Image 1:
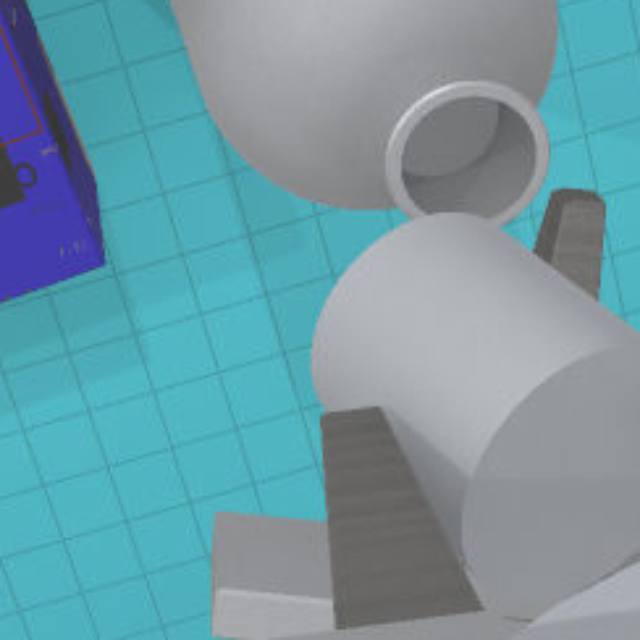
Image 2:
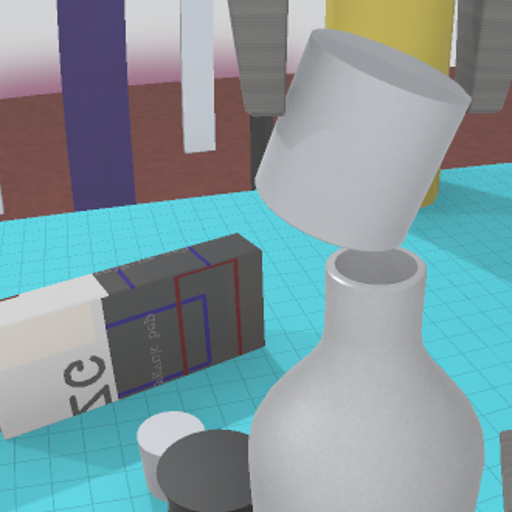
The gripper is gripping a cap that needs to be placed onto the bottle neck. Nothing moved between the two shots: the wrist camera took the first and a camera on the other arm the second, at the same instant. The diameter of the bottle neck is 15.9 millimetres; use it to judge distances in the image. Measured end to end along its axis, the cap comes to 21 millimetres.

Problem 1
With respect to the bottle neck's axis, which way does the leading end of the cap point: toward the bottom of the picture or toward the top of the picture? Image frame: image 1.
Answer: Up
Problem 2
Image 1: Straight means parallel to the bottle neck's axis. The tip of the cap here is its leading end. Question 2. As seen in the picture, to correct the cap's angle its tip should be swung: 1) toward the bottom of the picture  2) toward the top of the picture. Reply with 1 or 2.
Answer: 1
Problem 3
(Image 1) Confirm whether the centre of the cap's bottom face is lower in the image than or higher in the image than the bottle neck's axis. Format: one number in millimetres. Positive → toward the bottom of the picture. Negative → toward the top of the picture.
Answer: 9.0
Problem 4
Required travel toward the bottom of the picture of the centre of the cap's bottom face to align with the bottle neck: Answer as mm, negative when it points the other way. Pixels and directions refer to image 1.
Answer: -9.0
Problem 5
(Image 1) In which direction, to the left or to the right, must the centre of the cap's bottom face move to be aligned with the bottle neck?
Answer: Right
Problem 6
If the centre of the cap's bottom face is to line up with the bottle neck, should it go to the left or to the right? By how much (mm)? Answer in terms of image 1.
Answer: Right, 8.0 mm
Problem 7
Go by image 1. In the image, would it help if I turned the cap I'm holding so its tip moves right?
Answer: Yes
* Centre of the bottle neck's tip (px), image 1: (468, 161)
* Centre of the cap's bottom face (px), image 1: (418, 324)
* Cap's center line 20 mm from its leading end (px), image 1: (574, 466)
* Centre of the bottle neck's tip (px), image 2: (376, 264)
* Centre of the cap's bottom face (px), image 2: (330, 206)
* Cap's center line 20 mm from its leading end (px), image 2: (388, 72)
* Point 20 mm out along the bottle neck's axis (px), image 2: (383, 141)
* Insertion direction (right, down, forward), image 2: [-0.06, 0.91, 0.40]
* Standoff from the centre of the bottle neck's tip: 13.7 mm
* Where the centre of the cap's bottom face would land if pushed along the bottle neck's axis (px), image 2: (328, 294)
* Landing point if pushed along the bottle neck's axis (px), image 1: (379, 251)
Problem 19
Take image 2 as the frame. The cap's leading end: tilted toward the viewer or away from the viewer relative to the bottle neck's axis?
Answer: Away
